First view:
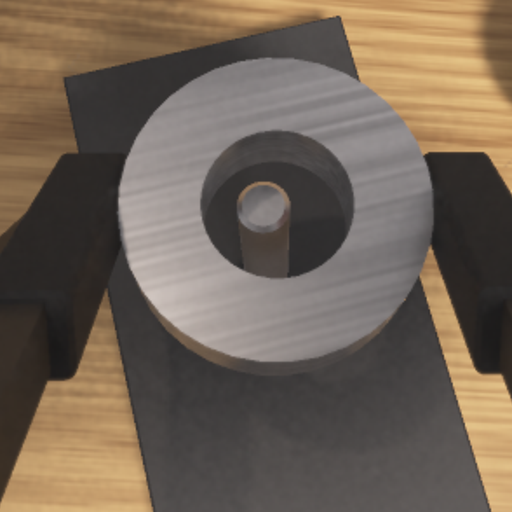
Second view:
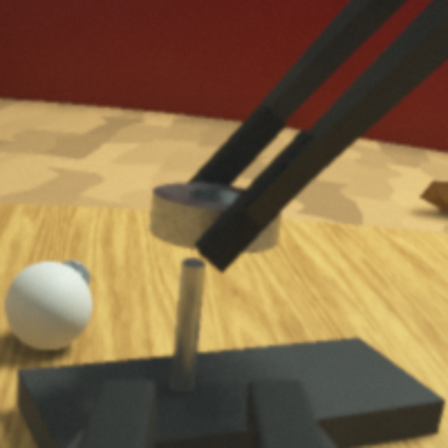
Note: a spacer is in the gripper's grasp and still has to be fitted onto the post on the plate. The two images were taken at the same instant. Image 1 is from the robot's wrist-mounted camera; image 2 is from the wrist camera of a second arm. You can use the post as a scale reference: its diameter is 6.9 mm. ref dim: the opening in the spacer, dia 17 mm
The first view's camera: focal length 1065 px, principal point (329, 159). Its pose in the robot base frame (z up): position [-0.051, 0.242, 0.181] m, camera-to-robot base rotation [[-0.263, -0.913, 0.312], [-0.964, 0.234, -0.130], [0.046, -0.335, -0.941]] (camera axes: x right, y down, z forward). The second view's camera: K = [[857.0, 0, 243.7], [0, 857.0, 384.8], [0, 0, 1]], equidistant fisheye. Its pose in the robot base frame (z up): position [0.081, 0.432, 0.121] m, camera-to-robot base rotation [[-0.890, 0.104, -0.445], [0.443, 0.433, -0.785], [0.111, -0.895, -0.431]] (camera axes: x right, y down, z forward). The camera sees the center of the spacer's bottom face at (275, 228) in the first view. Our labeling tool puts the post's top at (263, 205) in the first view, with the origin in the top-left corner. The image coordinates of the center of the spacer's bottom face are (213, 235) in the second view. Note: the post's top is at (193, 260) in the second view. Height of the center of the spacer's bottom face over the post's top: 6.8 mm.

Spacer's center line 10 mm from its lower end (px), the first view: (277, 205)
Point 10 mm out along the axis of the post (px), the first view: (262, 180)
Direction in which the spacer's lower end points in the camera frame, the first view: [-0.07, 0.33, 0.94]
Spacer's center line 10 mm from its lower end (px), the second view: (217, 199)
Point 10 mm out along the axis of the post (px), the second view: (197, 225)
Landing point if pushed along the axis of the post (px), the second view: (211, 259)
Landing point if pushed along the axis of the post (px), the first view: (275, 243)
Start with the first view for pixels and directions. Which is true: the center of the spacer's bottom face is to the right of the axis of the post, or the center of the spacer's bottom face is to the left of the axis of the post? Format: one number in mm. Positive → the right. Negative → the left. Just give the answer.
+1.4
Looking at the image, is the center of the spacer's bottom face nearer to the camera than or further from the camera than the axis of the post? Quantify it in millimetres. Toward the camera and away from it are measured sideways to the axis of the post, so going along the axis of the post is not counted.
5.1 mm nearer
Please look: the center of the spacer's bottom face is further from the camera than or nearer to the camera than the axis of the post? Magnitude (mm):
5.1 mm nearer
